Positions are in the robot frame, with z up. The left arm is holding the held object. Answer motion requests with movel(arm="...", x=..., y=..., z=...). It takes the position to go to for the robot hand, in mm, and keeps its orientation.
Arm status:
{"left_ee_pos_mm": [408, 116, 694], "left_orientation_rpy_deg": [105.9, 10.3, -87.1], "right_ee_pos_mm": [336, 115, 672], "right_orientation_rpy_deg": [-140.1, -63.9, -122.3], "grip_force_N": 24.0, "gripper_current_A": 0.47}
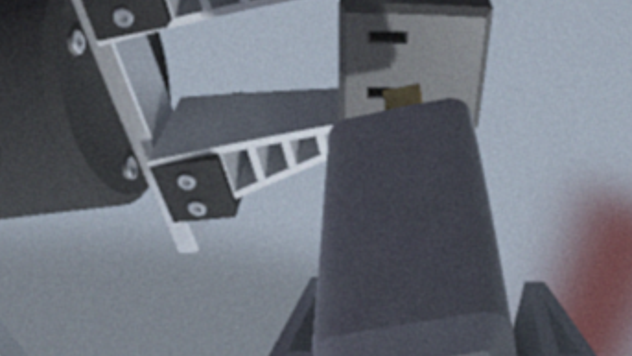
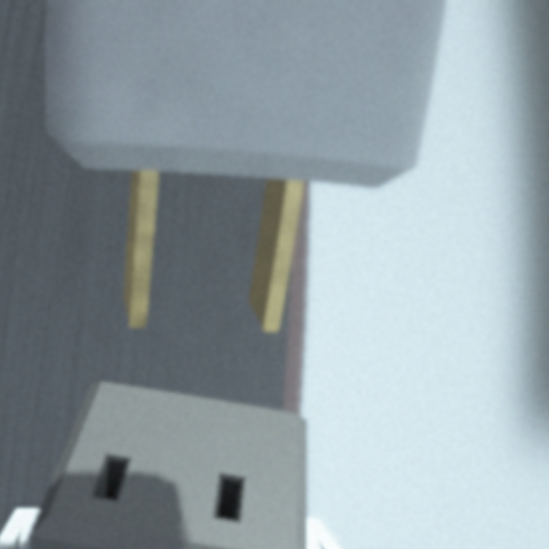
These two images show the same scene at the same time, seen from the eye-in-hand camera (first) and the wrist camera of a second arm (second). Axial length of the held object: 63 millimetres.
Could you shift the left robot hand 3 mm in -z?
movel(arm="left", x=408, y=116, z=691)
